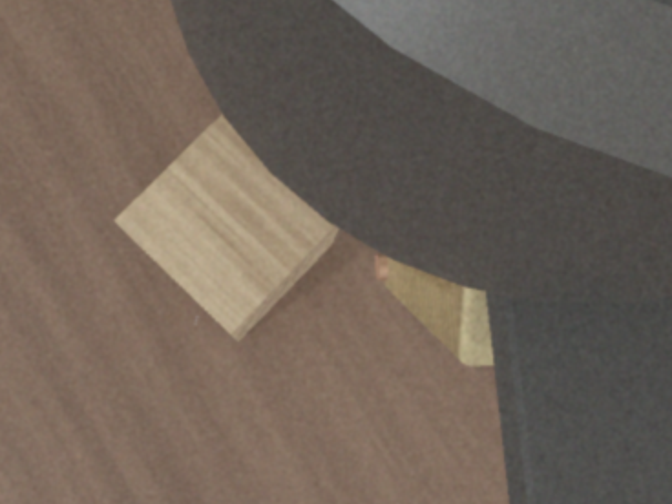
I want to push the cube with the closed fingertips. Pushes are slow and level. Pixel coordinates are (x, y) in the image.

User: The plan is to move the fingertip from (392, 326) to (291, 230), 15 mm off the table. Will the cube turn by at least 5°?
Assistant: Yes
